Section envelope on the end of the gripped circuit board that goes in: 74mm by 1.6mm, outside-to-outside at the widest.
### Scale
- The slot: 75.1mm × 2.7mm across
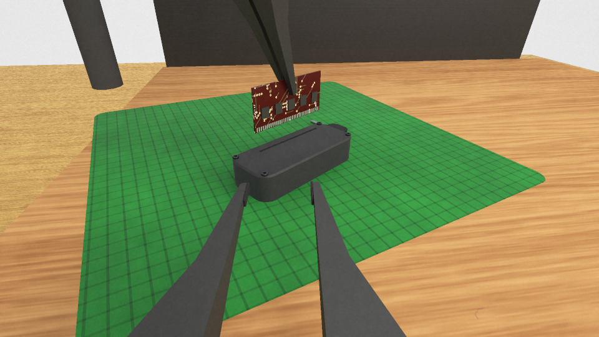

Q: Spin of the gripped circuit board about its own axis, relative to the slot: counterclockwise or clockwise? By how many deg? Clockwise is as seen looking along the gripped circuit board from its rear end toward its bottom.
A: Counterclockwise, 1°
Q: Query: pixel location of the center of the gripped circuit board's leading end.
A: (289, 120)
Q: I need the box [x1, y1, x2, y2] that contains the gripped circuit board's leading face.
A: [255, 110, 317, 133]
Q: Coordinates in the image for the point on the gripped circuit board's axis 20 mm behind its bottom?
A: (289, 97)
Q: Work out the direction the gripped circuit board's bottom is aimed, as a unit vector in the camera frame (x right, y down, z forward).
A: [-0.01, 0.86, 0.51]
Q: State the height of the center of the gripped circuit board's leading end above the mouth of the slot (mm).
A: 29.3 mm
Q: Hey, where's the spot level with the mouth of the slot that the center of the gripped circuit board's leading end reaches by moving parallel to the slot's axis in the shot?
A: (289, 151)
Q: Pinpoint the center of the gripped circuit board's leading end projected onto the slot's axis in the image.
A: (289, 109)
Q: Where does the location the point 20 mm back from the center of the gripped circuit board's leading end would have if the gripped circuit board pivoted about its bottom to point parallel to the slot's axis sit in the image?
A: (289, 97)
